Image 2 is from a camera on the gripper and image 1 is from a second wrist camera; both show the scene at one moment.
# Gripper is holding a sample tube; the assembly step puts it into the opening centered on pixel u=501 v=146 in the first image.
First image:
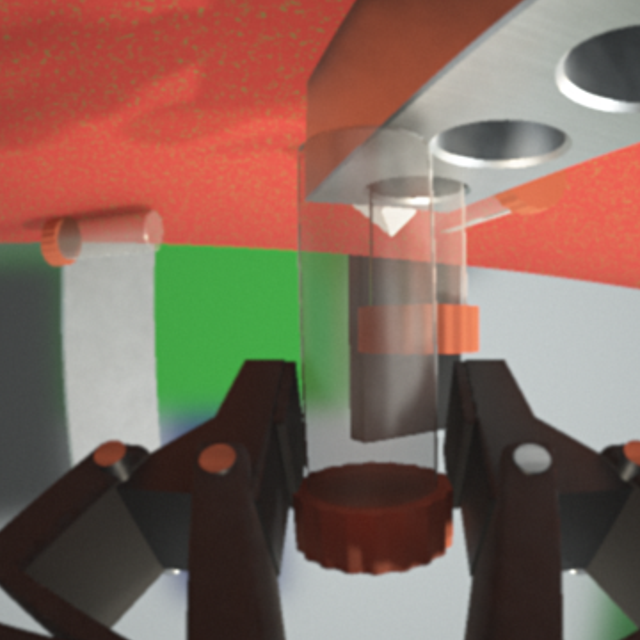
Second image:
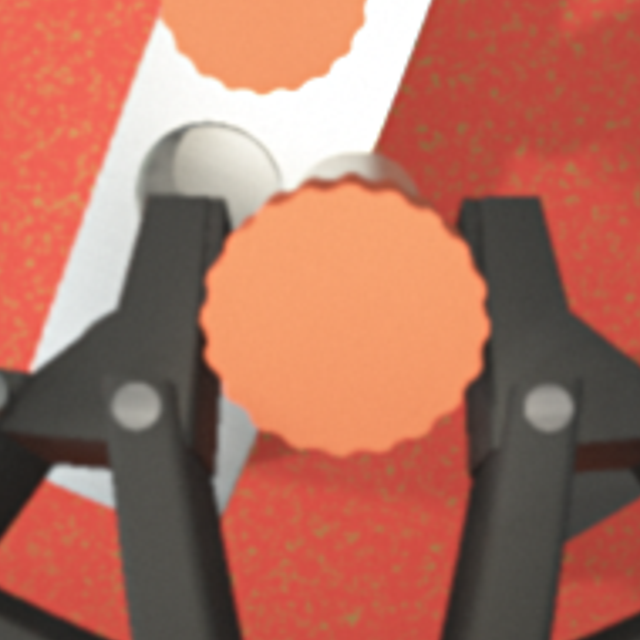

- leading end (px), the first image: (363, 145)
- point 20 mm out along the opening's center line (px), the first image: (506, 261)
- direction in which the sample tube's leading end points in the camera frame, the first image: [-0.03, -1.00, -0.09]
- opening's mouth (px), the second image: (209, 195)
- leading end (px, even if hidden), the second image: (355, 215)
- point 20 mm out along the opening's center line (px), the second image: (189, 218)
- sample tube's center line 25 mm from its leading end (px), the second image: (352, 245)
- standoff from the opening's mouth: 1.4 mm
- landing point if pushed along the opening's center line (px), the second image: (355, 214)
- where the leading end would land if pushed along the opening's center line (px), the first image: (363, 138)
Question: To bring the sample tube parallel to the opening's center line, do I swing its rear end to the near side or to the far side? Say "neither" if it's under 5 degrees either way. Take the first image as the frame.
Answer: neither
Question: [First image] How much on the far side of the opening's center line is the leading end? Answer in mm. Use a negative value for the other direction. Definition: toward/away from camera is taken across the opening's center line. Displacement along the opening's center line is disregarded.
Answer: -5.5
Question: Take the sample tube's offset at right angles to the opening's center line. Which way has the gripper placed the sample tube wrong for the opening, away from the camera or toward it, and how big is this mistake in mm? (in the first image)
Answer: Toward the camera, 5.5 mm.
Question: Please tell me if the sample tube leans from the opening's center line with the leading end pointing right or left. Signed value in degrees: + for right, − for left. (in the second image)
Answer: +1
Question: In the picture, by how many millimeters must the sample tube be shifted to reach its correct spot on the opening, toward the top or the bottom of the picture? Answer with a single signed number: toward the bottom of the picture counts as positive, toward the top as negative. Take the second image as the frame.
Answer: -2.7 mm
